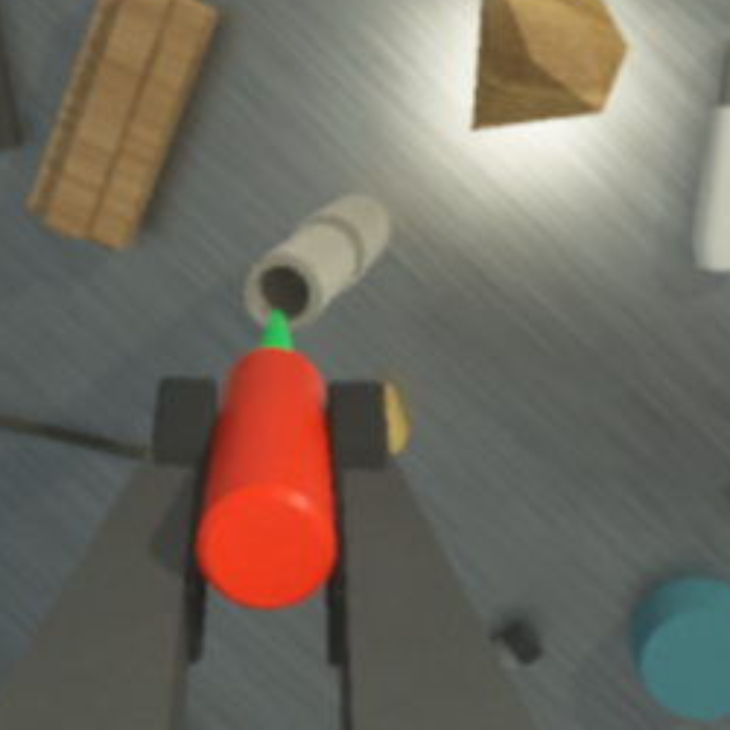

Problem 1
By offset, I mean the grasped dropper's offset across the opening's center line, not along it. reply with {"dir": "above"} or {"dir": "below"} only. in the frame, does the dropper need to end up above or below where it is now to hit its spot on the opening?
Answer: {"dir": "above"}

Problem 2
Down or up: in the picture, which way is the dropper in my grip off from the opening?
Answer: down

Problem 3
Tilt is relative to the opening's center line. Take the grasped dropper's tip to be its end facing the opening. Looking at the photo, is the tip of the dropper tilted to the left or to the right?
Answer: To the left.

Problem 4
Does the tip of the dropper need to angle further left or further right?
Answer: Further right

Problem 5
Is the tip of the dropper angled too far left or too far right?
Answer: Too far left

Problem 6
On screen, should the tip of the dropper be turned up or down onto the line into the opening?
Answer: down
